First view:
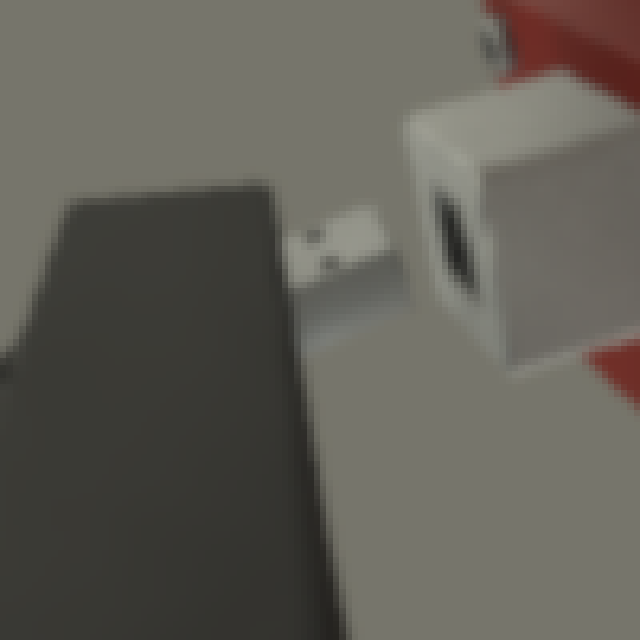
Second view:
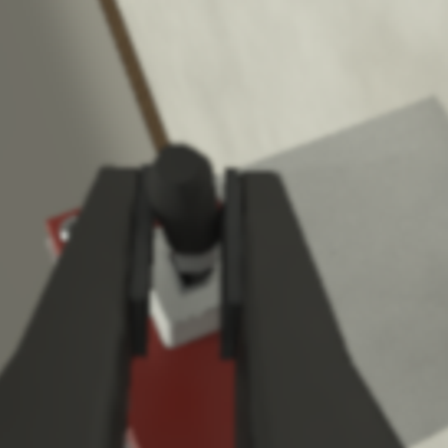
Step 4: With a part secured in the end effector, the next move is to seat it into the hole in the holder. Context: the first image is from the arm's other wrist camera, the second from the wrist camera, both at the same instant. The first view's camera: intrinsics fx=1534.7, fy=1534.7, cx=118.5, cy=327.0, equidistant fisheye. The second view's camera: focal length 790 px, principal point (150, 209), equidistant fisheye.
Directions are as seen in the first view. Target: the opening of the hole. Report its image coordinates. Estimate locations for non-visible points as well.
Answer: (454, 241)

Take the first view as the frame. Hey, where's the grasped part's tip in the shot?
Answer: (389, 252)

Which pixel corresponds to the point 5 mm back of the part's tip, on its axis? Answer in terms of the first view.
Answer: (337, 274)

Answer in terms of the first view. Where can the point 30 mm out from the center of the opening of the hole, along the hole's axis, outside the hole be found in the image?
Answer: (128, 340)

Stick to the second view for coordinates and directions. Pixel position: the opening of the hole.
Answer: (193, 264)

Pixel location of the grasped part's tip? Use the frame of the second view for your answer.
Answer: (197, 251)

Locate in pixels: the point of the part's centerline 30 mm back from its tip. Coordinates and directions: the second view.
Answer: (182, 187)

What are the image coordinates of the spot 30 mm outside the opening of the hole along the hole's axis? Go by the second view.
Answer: (197, 197)

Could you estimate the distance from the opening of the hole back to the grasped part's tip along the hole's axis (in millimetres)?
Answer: 6 mm

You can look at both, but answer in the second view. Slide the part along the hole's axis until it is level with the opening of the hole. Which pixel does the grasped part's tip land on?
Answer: (197, 263)

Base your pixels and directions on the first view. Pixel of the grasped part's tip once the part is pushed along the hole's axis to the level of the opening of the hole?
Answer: (452, 233)

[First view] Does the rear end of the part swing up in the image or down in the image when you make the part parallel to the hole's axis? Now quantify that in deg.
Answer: up, 6°

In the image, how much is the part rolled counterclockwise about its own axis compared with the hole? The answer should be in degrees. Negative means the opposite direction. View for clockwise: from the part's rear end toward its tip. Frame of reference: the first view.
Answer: -25

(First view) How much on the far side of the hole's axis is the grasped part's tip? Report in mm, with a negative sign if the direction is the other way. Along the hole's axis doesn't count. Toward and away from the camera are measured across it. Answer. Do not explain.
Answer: 0

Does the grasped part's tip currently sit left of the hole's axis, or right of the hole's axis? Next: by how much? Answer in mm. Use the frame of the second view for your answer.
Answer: right, 1 mm
